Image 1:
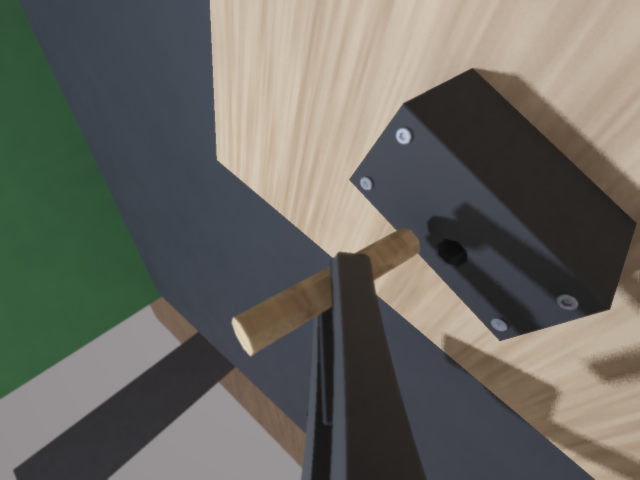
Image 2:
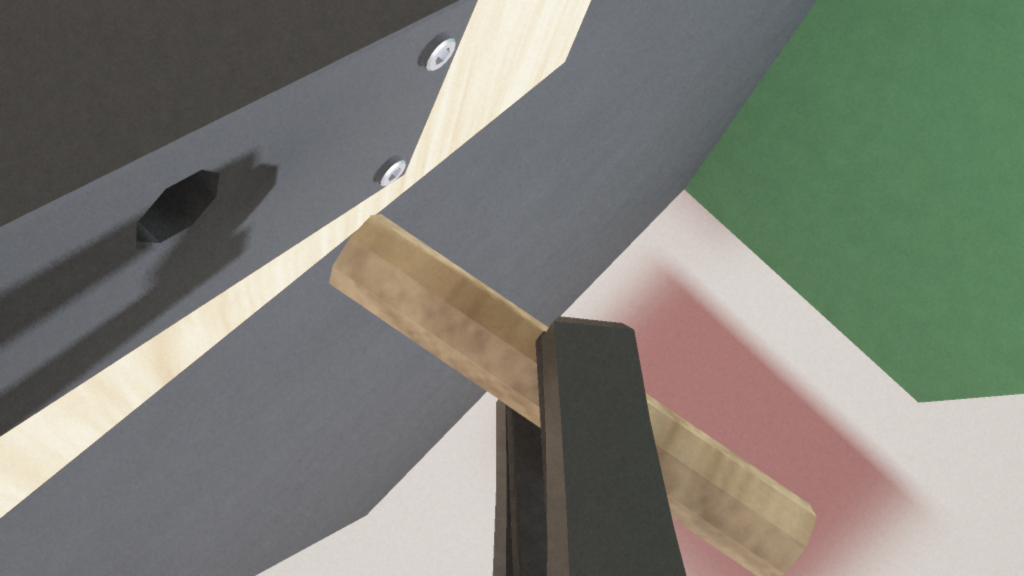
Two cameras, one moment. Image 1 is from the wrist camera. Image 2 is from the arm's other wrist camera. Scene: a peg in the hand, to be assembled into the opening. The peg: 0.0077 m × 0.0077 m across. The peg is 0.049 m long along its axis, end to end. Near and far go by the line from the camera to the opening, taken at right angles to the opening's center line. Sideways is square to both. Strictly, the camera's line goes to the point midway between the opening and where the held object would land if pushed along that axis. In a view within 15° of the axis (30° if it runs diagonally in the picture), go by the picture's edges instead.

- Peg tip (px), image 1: (407, 242)
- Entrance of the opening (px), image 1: (451, 253)
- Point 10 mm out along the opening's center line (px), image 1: (434, 273)
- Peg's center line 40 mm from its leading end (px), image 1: (280, 315)
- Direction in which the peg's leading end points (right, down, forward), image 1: [0.78, -0.37, 0.50]
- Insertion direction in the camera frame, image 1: [0.66, -0.49, 0.57]
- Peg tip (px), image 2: (355, 248)
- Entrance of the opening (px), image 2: (182, 210)
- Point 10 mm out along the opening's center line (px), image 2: (260, 289)
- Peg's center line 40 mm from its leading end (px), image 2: (707, 487)
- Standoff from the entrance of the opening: 11.2 mm
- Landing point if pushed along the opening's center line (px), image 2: (274, 169)
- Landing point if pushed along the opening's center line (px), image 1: (428, 222)
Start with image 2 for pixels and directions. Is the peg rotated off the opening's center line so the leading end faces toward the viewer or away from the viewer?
Toward
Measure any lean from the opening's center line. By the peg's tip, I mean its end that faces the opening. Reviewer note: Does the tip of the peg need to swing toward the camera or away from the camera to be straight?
The tip needs to swing 3° away from the camera.
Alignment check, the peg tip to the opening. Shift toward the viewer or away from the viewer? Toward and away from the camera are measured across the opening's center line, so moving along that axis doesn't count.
Toward
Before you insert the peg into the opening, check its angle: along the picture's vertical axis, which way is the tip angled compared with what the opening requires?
Down
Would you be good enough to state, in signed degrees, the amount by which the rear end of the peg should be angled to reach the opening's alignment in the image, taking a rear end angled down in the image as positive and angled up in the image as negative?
+10°
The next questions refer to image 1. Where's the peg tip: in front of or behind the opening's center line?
In front
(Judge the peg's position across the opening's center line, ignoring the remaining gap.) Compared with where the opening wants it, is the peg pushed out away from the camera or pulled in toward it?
Pulled in
